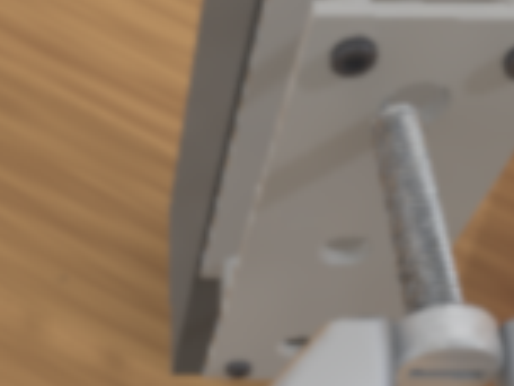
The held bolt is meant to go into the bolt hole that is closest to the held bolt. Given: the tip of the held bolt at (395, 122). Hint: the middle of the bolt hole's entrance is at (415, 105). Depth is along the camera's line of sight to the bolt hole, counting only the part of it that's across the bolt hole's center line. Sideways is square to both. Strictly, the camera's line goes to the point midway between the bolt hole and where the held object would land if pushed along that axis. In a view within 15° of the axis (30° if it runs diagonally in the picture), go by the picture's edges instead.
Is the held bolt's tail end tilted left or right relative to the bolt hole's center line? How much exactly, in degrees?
right, 3°
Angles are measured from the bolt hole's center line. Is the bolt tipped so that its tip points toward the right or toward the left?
Its tip points toward the left.
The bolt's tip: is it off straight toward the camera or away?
Away, by 7°.
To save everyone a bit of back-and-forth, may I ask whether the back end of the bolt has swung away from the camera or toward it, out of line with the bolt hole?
Toward
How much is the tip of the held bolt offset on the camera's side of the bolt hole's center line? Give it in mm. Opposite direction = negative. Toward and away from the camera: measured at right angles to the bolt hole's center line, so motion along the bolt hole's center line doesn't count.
-1.8
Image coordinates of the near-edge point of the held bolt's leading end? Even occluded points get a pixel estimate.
(392, 105)
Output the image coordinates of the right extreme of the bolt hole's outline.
(445, 98)
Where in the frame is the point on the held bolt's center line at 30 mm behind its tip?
(436, 325)
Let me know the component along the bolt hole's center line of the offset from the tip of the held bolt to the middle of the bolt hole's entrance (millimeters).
0.5 mm
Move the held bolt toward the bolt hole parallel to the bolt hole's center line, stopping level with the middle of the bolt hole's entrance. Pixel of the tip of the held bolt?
(395, 119)
